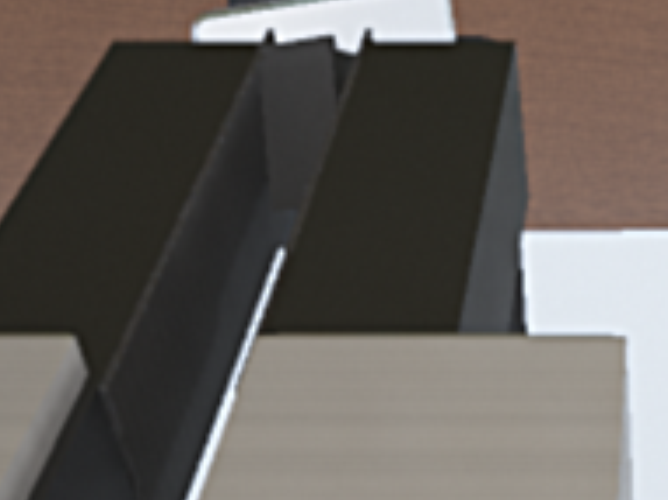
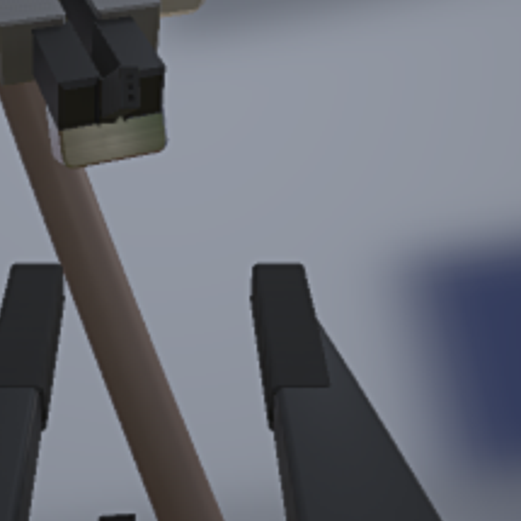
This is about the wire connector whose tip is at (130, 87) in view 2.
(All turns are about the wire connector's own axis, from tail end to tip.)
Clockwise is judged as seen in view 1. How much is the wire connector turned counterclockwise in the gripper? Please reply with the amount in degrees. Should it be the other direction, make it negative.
+9
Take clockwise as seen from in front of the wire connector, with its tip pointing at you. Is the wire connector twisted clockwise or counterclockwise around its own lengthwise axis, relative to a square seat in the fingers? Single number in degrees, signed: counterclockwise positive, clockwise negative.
-9
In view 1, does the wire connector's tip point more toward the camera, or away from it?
Away
